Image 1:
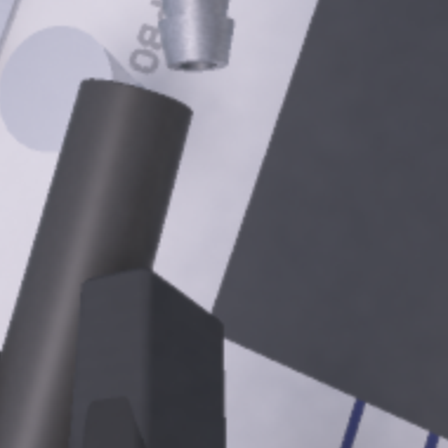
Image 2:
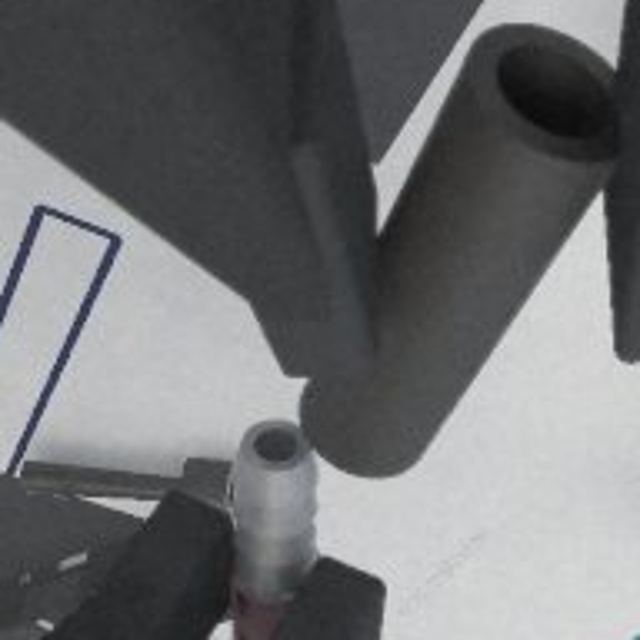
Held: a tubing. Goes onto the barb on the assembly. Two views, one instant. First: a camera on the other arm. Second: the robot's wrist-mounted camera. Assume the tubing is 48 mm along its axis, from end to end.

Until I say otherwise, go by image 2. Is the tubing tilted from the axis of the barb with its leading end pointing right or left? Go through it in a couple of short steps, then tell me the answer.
Leading end at (364, 421)
30 mm back along its center line: (468, 239)
If it were straight, that would be at (382, 192)
The difference has a component of 87.1 px right
At about 11.81 px/mm, that's 87.1 / 11.81 = 7.4 mm
Its back end leans asin(7.4 / 30) = 14° that way, so its leading end points left
=> left
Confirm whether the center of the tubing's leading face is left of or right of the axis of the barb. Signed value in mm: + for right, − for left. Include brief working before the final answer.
Leading end at (364, 421), barb at (275, 445)
Gap along the axis ≈ 2.4 mm
Pushed straight on, it lands at (363, 435)
Its miss has a component of 86.9 px right
Scale that way ≈ 9.83 px/mm
Offset = 86.9 / 9.83 = 8.8 mm
=> 8.8
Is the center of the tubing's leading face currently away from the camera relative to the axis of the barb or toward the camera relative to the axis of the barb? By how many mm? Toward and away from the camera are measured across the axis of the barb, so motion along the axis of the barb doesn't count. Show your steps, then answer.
Image 2: leading end at (364, 421), barb at (275, 445)
Image 1: leading end at (137, 95), barb at (197, 65)
Let g be the gap along the axis, d the offset away from image 2's camera, and s the offset to the right in image 2
s ≈ 8.8 mm
In image 2 it looks 2.4 mm out along the axis: 0.64 g + 0.77 d - 0.04 s = 2.4
In image 1 it looks 3.3 mm out along the axis: 0.98 g + 0.17 d + 0.08 s = 3.3
Solving: g = 2.4 mm, d = 1.6 mm
=> away, 1.6 mm
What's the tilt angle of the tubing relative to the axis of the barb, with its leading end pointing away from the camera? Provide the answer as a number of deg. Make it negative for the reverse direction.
8
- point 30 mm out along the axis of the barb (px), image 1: (206, 343)
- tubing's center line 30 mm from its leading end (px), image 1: (65, 354)
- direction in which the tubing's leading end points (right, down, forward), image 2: [-0.38, 0.51, 0.77]
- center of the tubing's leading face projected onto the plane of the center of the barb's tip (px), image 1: (137, 76)
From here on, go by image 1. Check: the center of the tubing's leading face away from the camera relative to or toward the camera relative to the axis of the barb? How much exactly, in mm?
away, 5.5 mm
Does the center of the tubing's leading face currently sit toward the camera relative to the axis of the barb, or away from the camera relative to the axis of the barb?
away
